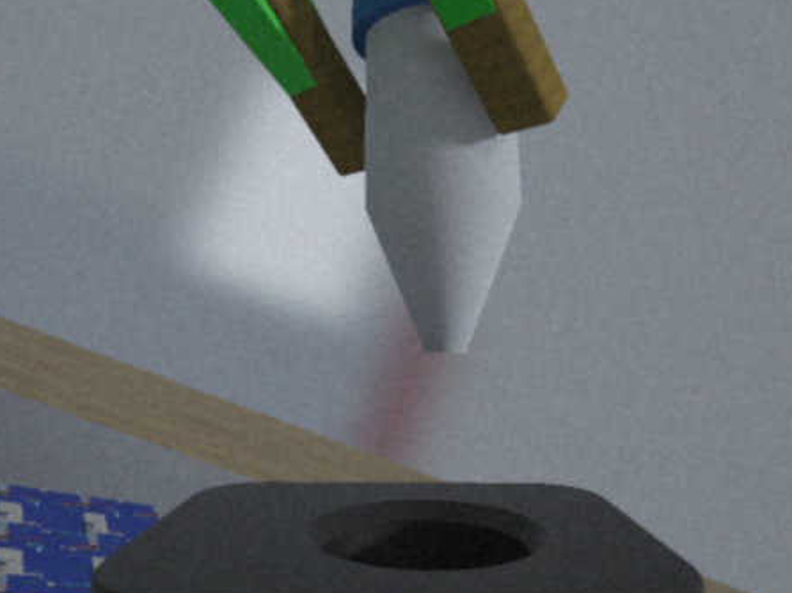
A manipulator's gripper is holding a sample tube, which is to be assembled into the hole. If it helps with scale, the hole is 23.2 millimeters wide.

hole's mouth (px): (425, 528)
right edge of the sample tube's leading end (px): (466, 352)
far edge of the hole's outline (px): (426, 503)
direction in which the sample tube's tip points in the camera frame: [0.00, 0.97, -0.26]
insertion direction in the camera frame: [0.00, 0.97, -0.26]
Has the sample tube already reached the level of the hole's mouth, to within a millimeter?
no
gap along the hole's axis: 19.4 mm
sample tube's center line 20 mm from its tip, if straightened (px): (441, 198)
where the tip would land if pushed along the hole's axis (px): (449, 521)
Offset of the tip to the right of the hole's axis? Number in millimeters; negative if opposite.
2.9
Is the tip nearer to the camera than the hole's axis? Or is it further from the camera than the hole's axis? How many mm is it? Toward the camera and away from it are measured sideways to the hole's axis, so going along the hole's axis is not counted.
3.2 mm further
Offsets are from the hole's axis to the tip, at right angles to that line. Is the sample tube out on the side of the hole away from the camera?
Yes
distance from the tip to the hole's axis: 4.3 mm
